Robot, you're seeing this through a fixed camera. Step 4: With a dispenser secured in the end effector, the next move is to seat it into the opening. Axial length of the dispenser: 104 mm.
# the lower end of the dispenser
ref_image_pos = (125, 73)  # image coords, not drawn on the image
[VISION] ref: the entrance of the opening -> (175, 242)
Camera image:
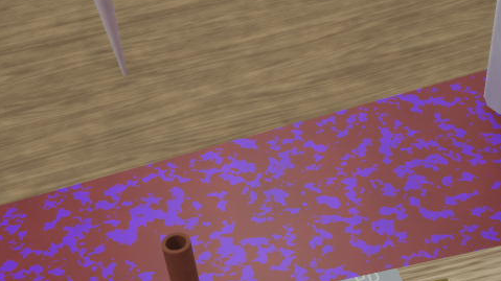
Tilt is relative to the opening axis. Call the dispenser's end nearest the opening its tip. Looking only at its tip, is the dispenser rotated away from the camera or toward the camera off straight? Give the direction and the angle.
Away from the camera, 2°
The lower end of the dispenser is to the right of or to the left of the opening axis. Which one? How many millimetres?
left, 4 mm
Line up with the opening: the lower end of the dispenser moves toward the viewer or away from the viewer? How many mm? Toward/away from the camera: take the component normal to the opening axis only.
away, 4 mm
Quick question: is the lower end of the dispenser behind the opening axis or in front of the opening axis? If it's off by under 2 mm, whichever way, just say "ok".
in front
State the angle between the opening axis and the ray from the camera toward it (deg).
46 deg
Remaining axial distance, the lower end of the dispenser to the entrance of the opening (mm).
86 mm
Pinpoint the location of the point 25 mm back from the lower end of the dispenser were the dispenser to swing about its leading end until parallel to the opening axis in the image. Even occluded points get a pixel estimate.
(108, 5)
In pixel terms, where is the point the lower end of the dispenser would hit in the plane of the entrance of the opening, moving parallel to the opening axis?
(168, 250)
